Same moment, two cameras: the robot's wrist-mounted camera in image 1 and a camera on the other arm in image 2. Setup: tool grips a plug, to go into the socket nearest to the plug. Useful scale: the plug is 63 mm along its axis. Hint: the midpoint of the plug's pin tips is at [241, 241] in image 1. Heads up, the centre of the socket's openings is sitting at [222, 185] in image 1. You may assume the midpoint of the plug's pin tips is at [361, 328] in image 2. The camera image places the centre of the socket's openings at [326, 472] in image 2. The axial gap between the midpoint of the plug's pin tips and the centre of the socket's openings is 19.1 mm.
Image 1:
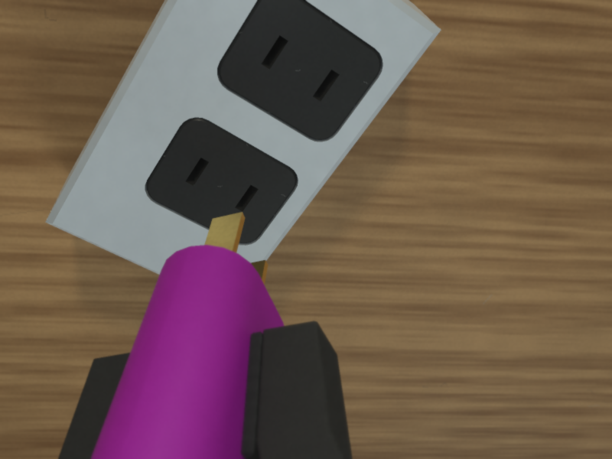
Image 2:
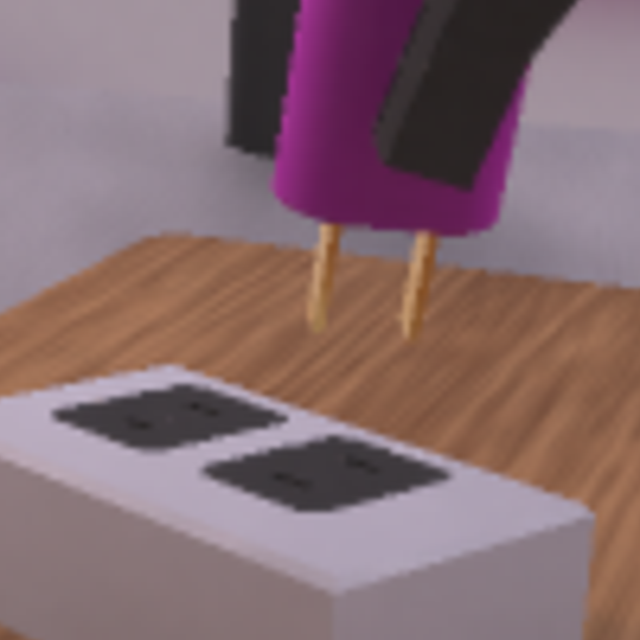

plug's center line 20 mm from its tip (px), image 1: [223, 314]
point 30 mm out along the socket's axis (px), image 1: [219, 261]
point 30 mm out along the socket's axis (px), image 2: [340, 251]
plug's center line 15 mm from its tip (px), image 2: [381, 224]
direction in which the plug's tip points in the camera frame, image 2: [-0.15, 0.87, 0.47]
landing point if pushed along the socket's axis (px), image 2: [352, 466]
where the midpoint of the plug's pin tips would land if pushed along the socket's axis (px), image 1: [240, 195]
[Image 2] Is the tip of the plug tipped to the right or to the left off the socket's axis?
left
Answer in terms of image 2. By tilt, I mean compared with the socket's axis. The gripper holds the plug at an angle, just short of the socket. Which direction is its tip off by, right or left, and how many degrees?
Left, 6 degrees
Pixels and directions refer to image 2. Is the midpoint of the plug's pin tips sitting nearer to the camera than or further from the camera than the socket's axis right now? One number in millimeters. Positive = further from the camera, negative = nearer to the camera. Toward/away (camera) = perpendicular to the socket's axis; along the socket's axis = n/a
3.5
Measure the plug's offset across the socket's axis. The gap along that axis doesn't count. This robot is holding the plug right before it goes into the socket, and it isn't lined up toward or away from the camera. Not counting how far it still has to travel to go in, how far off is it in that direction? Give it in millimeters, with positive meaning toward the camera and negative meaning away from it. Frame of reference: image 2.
-3.5 mm
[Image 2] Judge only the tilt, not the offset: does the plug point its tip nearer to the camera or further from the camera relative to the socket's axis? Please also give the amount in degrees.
11° further
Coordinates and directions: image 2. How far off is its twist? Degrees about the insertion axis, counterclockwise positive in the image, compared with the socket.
-37
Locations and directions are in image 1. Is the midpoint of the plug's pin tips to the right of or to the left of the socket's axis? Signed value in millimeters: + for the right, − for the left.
4.1
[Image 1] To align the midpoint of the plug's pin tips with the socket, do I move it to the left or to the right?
left
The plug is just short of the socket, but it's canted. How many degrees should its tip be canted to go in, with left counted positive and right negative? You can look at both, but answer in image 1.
+9°
